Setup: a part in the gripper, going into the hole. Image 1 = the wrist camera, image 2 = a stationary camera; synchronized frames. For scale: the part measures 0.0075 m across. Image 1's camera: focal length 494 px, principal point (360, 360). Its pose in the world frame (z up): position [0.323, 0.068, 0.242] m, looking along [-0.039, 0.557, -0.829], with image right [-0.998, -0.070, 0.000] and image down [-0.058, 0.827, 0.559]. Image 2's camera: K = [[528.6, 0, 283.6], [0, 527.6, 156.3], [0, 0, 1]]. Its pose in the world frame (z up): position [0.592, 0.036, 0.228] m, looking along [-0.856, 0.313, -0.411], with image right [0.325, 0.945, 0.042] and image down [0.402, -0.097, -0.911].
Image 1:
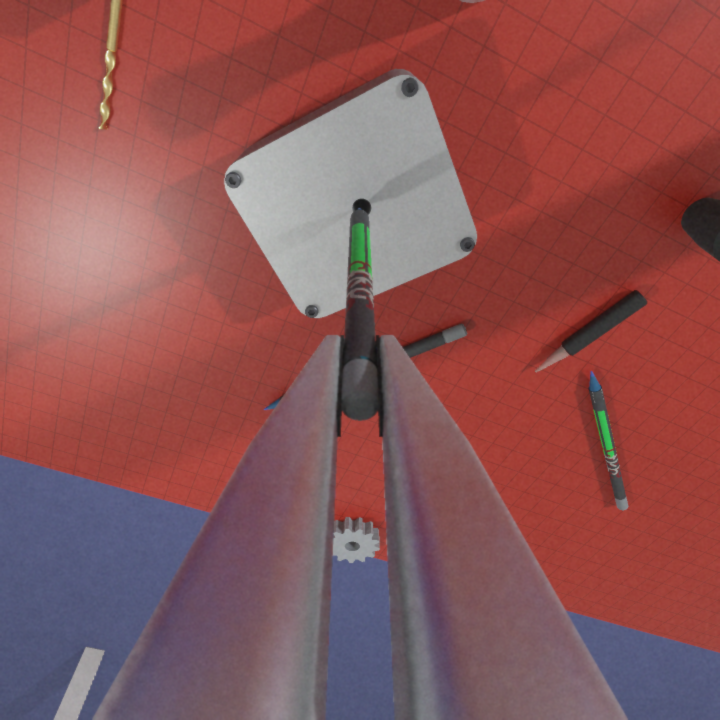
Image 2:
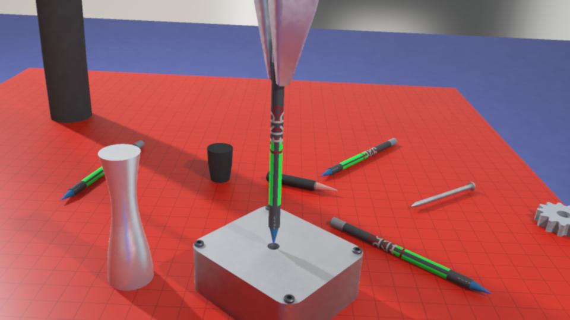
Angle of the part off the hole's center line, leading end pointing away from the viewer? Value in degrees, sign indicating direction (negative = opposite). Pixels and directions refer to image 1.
1
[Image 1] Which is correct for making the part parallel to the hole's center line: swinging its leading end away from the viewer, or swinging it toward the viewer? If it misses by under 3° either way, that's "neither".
neither
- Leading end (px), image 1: (359, 209)
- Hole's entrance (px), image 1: (361, 208)
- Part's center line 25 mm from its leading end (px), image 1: (359, 228)
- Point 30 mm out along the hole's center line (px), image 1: (361, 232)
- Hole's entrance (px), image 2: (273, 246)
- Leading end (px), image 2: (273, 243)
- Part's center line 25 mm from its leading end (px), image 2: (274, 210)
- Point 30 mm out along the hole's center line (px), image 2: (275, 206)
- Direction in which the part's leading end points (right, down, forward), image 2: [-0.03, 0.91, 0.41]
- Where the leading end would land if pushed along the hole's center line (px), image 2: (273, 247)
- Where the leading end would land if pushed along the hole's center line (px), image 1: (359, 207)
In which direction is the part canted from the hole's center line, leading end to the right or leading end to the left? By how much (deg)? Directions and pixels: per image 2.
1° right
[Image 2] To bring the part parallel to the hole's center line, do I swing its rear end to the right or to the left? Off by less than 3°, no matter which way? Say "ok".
ok
